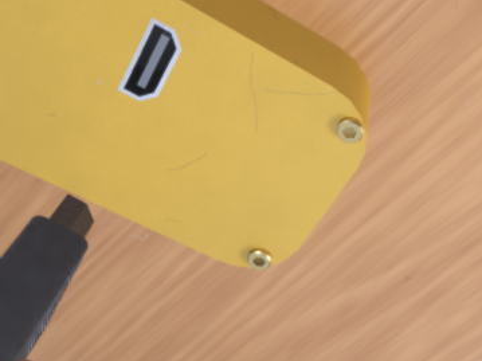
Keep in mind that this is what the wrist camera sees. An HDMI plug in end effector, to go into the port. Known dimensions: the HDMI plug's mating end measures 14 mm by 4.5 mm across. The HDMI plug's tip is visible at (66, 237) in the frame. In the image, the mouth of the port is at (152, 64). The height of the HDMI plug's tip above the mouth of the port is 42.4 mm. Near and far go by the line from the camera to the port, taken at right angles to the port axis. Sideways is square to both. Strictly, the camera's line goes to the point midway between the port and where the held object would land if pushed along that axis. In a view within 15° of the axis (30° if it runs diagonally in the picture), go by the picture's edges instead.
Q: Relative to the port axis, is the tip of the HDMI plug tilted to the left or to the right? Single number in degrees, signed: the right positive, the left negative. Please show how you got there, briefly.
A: Tip at (66, 237)
10 mm back along its center line: (36, 279)
If it were straight, that would be at (42, 285)
The difference has a component of 7.9 px to the left
At about 8.45 px/mm, that's 7.9 / 8.45 = 0.9 mm
Its back end leans asin(0.9 / 10) = 5° that way, so its tip points to the right
=> +5

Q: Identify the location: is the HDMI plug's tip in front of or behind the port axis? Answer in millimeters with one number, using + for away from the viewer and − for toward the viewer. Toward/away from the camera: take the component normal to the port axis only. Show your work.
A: Tip at (66, 237), port at (152, 64)
Gap along the axis ≈ 42.4 mm
Pushed straight in, it lands at (142, 85)
Its miss has a component of 23.2 px away from the viewer
Scale that way ≈ 4.93 px/mm
Offset = 23.2 / 4.93 = 4.7 mm
=> +4.7

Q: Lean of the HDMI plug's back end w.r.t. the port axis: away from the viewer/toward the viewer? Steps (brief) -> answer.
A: If it were straight, the HDMI plug would be seen about 44° from end-on
It's seen about 41° from end-on
Its back end leans 44 - 41 = 3° toward the viewer, so its tip points away from the viewer
=> Toward

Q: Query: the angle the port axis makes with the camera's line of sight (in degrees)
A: 32°

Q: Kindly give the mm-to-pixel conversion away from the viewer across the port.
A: 5.0

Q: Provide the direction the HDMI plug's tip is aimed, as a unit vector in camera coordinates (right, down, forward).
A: [0.05, -0.59, 0.81]

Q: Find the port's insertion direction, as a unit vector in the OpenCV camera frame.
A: [0.00, -0.67, 0.75]

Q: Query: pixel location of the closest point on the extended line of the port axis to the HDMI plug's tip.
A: (77, 214)
